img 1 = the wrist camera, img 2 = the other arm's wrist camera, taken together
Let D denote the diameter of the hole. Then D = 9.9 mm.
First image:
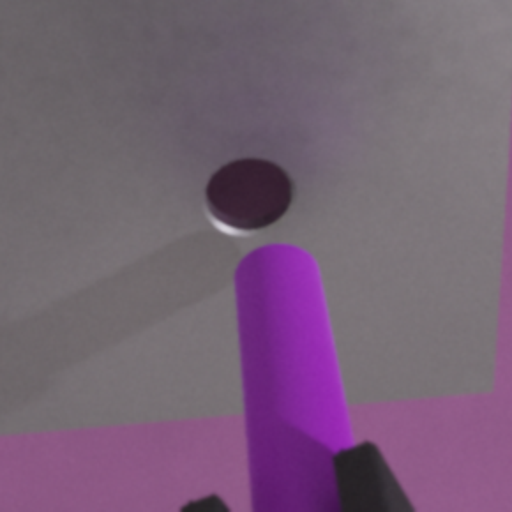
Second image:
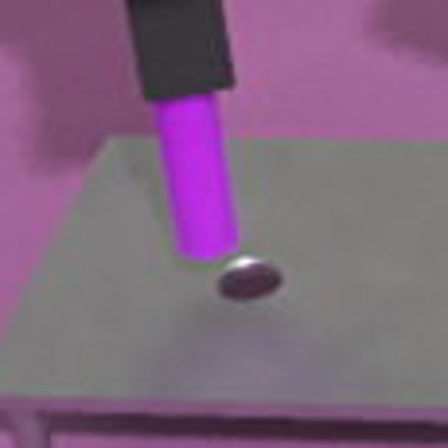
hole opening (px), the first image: x=249, y=197
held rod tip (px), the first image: x=276, y=277
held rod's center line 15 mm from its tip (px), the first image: x=291, y=384
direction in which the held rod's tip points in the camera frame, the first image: [-0.01, -0.48, 0.88]
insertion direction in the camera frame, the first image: [-0.01, -0.48, 0.88]
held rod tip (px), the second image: x=208, y=240
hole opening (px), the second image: x=249, y=279
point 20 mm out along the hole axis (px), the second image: x=230, y=169
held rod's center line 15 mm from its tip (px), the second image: x=194, y=156
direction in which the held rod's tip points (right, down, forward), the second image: [0.04, 0.84, 0.54]
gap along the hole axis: 8.5 mm
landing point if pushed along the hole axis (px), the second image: x=216, y=286
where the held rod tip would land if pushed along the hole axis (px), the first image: x=270, y=228

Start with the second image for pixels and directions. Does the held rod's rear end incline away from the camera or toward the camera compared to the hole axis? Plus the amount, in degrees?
0°

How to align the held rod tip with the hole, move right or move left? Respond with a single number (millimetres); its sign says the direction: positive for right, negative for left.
+5.0

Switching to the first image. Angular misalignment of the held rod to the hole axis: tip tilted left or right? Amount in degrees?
0°
